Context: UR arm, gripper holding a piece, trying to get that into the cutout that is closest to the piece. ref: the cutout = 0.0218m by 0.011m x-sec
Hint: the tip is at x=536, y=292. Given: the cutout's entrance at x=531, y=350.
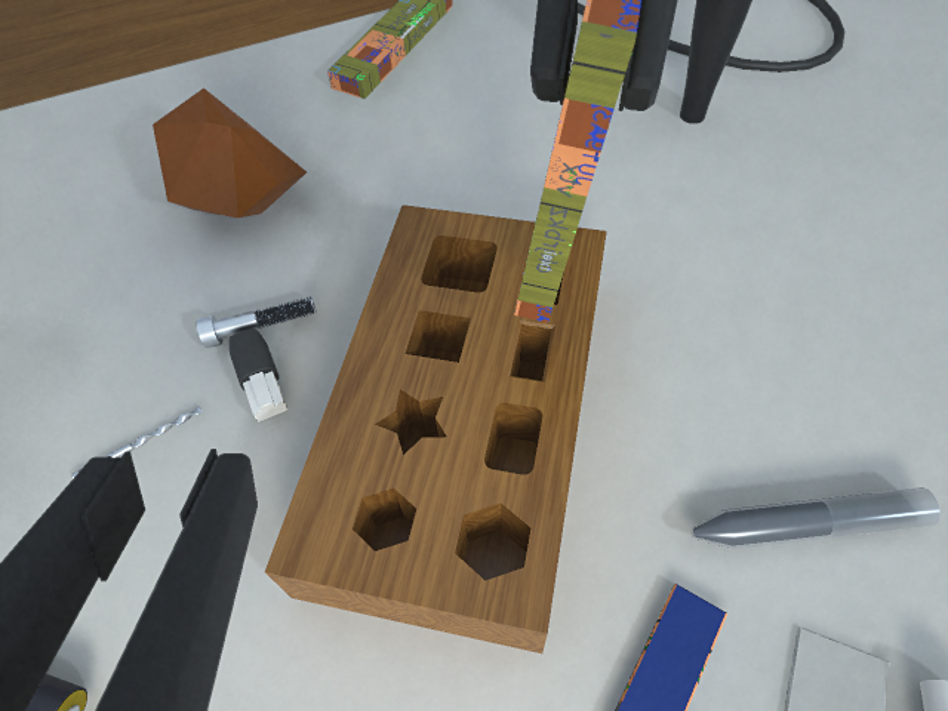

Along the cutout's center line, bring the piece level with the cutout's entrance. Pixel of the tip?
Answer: x=534, y=334
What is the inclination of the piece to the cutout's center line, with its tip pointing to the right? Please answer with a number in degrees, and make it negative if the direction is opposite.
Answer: -6.9
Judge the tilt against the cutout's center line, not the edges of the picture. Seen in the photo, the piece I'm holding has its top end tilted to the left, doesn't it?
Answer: No
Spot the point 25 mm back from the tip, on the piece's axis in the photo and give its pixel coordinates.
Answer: x=550, y=240
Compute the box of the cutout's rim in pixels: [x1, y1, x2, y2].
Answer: [510, 322, 552, 379]
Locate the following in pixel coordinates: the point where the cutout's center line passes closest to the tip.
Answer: x=534, y=309
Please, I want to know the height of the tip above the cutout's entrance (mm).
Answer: 23.6
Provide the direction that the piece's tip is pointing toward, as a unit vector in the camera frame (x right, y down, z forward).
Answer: [-0.08, 0.52, 0.85]
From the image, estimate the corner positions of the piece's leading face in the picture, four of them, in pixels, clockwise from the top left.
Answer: x=526, y=263, x=558, y=270, x=548, y=322, x=514, y=315
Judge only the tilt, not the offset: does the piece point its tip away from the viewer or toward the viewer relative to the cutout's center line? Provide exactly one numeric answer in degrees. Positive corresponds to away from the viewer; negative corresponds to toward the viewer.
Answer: 1.1
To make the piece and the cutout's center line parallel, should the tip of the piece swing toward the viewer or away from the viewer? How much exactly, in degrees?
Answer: 1.1 degrees toward
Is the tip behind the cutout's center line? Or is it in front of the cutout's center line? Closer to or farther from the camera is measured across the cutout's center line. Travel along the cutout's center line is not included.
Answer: behind
